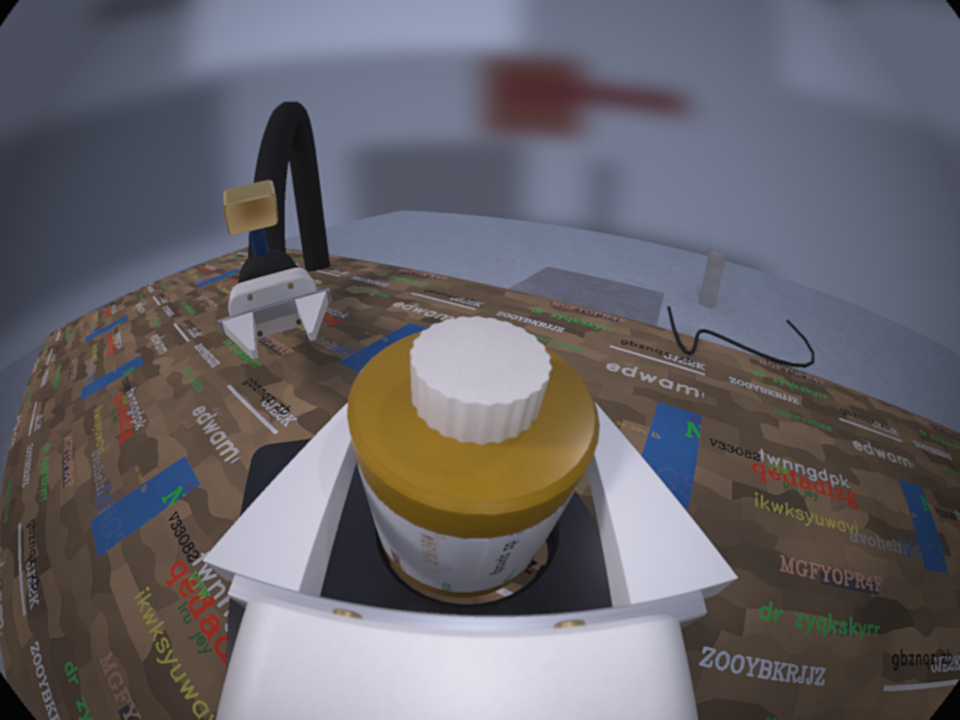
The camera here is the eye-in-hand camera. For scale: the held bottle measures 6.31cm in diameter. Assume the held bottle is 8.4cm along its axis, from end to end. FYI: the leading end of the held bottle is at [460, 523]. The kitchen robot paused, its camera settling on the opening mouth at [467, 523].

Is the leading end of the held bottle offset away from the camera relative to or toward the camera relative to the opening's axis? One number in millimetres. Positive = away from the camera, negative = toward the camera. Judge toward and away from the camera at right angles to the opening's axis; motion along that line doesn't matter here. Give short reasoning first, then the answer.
Lower end at [460, 523], opening at [467, 523]
Gap along the axis ≈ 5.3 mm
Pushed straight in, it lands at [460, 530]
Its miss has a component of 6.9 px toward the camera
Scale that way ≈ 2.0 px/mm
Offset = 6.9 / 2.0 = 3.4 mm
So: -3.4
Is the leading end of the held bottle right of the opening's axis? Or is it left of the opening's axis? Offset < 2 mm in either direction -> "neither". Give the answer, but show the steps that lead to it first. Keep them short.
Lower end at [460, 523], opening at [467, 523]
Gap along the axis ≈ 5.3 mm
Pushed straight in, it lands at [460, 530]
Its miss has a component of 7.0 px left
Scale that way ≈ 2.46 px/mm
Offset = 7.0 / 2.46 = 2.8 mm
So: Left
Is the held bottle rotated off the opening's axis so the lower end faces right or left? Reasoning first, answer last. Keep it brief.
Lower end at [460, 523]
50 mm back along its center line: [469, 448]
If it were straight, that would be at [454, 431]
The difference has a component of 14.3 px right
At about 3.43 px/mm, that's 14.3 / 3.43 = 4.2 mm
Its back end leans asin(4.2 / 50) = 5° that way, so its lower end points left
So: Left
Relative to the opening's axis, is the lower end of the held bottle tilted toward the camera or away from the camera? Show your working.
If it were straight, the held bottle would be seen about 33° from end-on
It's seen about 26° from end-on
Its back end leans 33 - 26 = 7° toward the camera, so its lower end points away from the camera
So: Away
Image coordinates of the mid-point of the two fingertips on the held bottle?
[473, 398]
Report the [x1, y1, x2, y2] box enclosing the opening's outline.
[380, 461, 554, 602]
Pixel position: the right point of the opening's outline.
[552, 515]
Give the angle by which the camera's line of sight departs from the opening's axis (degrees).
33 deg
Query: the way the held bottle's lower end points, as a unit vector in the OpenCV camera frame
[-0.10, 0.80, 0.59]
